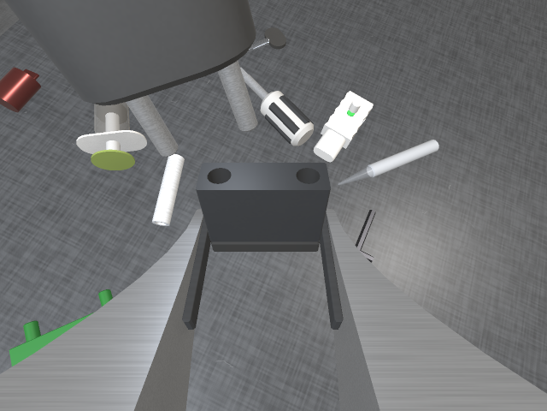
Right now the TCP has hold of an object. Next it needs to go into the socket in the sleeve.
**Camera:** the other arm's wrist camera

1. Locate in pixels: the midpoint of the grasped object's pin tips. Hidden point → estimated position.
(209, 139)
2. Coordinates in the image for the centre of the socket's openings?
(263, 175)
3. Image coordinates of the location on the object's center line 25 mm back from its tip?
(149, 15)
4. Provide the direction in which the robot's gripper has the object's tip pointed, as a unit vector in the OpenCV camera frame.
[0.24, 0.65, 0.72]
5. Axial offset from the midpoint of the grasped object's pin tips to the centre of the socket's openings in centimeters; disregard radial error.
0.3 cm
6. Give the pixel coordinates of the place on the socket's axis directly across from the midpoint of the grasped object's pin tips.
(263, 165)
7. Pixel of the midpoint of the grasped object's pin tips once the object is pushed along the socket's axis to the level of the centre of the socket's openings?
(211, 149)
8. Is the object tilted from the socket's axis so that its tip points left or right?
right
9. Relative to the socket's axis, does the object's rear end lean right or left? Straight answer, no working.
left
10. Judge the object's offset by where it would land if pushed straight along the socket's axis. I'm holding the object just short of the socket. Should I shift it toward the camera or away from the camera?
I should shift it toward the camera.
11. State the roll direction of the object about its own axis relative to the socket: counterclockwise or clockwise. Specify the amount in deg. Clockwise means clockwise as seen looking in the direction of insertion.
counterclockwise, 10 degrees
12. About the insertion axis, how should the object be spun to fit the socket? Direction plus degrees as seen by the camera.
CW 10°
